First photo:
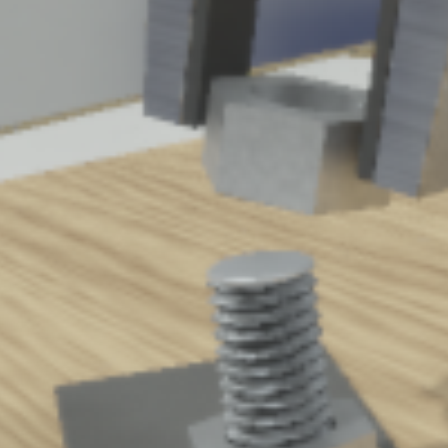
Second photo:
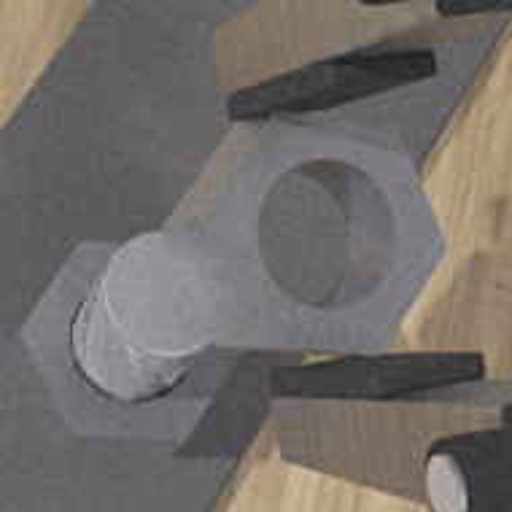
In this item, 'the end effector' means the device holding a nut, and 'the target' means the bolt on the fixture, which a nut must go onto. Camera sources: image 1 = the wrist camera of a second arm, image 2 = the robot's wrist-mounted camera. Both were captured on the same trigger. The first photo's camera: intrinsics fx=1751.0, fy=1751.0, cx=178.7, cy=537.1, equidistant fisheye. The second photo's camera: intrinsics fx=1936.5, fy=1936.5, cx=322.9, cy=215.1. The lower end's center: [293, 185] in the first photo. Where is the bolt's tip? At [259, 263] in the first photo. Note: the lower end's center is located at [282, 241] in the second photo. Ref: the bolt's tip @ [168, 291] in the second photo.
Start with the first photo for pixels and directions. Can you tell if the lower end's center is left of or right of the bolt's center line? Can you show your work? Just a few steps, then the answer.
Lower end at [293, 185], bolt at [259, 263]
Gap along the axis ≈ 6.2 mm
Pushed straight on, it lands at [300, 240]
Its miss has a component of 42.7 px right
Scale that way ≈ 9.19 px/mm
Offset = 42.7 / 9.19 = 4.6 mm
Answer: right
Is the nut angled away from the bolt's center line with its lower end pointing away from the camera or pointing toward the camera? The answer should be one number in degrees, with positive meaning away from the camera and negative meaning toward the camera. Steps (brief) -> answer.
If it were straight, the nut would be seen about 78° from end-on
It's seen about 74° from end-on
Its rear end leans 78 - 74 = 4° toward the camera, so its lower end points away from the camera
Answer: 4
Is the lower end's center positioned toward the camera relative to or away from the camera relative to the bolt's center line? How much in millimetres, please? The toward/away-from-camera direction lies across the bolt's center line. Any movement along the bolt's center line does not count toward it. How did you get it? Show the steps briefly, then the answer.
The first photo: lower end at [293, 185], bolt at [259, 263]
The second photo: lower end at [282, 241], bolt at [168, 291]
Let g be the gap along the axis, d the offset away from the first photo's camera, and s the offset to the right in the first photo
s ≈ 4.6 mm
In the first photo it looks 8.1 mm out along the axis: 0.97 g + 0.25 d = 8.1
In the second photo it looks 9.4 mm out along the axis: 0.31 g + 0.95 d - 0.09 s = 9.4
Solving: g = 6.2 mm, d = 8.3 mm
Answer: away, 8.3 mm
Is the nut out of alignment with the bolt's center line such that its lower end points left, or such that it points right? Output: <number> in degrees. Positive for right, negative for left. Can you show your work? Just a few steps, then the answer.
Lower end at [293, 185]
10 mm back along its center line: [305, 98]
If it were straight, that would be at [283, 97]
The difference has a component of 21.8 px right
At about 9.22 px/mm, that's 21.8 / 9.22 = 2.4 mm
Its rear end leans asin(2.4 / 10) = 14° that way, so its lower end points left
Answer: -14
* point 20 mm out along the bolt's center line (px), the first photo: [236, 79]
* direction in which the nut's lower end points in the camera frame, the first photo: [-0.11, 0.88, 0.46]
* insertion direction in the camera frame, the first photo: [0.13, 0.91, 0.39]
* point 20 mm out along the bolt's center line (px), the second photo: [214, 228]
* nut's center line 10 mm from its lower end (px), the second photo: [326, 234]
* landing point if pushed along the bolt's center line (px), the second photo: [266, 260]
